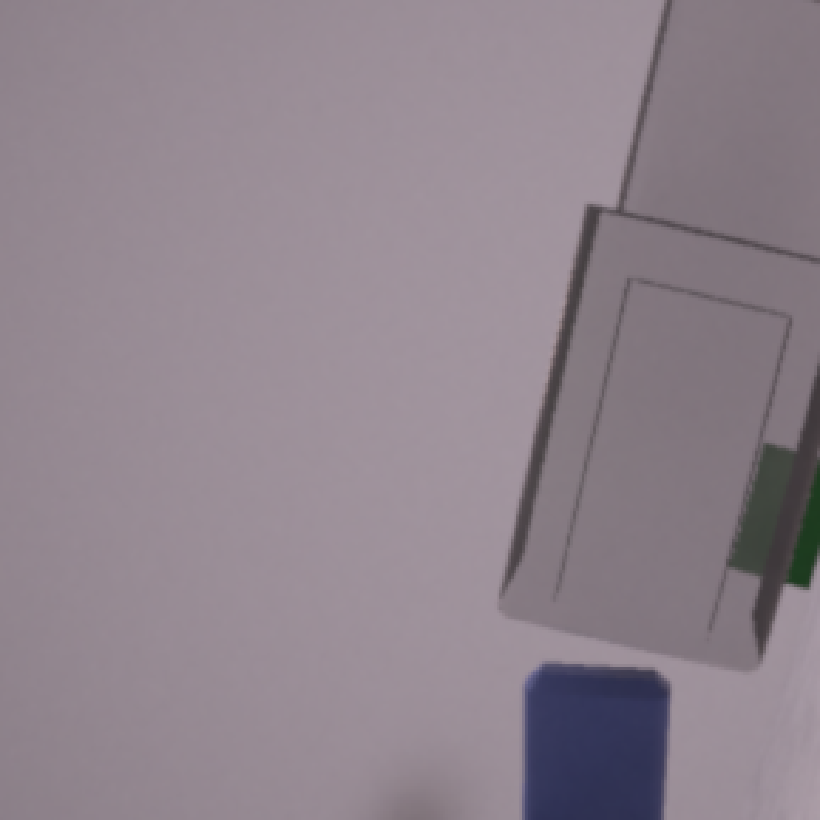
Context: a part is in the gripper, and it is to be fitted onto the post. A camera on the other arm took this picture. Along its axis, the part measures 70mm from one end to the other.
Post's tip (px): (598, 670)
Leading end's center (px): (631, 618)
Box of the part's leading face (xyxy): [493, 563, 759, 679]
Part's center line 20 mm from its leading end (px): (747, 140)
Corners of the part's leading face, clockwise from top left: (521, 563), (748, 617), (759, 679), (493, 617)
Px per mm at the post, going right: 24.2
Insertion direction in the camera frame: [-0.04, 1.00, 0.08]
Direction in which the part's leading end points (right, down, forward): [-0.23, 0.96, 0.14]
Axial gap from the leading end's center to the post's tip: 2.1 mm
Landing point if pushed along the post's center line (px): (629, 665)

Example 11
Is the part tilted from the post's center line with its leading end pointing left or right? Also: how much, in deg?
Left, 11°

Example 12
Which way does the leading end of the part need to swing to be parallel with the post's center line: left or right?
Right

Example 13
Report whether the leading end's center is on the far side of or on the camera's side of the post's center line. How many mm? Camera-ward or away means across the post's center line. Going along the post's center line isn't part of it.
Far side, 0.7 mm

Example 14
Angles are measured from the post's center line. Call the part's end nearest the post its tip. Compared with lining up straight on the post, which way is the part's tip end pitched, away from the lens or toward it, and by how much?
Away from the lens, 3°
